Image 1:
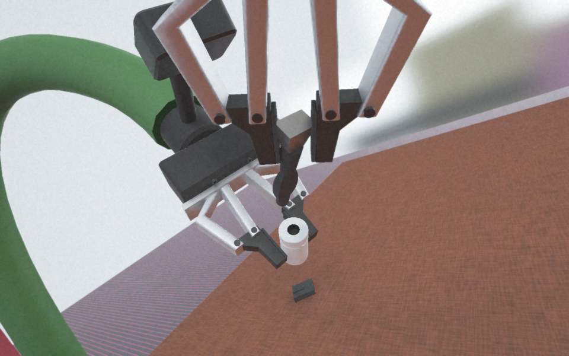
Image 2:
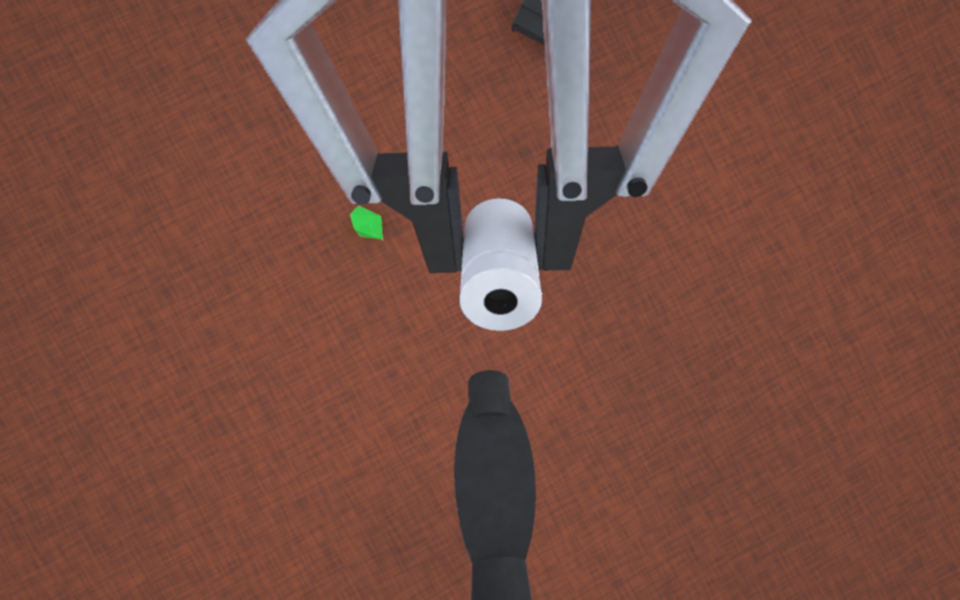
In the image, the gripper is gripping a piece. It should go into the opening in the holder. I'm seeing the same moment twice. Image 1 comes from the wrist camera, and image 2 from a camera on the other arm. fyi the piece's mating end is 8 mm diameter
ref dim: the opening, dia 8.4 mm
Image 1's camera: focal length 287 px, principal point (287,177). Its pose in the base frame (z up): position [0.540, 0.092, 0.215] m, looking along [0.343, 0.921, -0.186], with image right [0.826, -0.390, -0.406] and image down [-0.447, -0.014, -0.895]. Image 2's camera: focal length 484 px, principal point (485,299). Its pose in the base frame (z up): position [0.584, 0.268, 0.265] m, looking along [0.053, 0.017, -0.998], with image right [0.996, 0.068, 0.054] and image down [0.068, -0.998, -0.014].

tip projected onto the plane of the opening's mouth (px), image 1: (284,226)
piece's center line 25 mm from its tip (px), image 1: (286,177)
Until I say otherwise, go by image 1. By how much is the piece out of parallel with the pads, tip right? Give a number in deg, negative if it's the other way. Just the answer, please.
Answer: -8.8
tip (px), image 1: (282,200)
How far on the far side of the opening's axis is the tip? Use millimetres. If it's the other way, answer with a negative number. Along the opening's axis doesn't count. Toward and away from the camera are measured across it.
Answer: 2.7
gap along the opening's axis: 29.5 mm
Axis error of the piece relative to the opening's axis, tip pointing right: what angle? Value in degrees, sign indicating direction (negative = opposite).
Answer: -8.4
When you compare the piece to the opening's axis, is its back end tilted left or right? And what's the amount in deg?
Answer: 8.4 degrees right
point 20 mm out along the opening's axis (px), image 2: (502,362)
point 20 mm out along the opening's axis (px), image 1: (292,212)
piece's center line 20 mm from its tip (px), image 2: (494,485)
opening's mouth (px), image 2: (500,302)
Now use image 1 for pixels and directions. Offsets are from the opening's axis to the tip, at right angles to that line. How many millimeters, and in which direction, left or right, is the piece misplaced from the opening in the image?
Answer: 5.6 mm, left
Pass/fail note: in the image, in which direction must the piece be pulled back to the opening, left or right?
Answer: Right
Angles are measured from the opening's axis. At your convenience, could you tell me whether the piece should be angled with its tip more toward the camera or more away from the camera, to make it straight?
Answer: Toward
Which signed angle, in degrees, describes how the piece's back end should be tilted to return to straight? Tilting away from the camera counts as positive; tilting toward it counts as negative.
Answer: +6.8°
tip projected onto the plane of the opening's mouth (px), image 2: (488,284)
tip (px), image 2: (488,380)
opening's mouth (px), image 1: (293,229)
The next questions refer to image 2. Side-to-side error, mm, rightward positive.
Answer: -2.9 mm
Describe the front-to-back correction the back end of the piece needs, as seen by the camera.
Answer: Leaning toward the camera
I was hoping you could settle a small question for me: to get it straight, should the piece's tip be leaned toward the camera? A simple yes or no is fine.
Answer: No
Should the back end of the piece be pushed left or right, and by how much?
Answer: Left, 2.7°
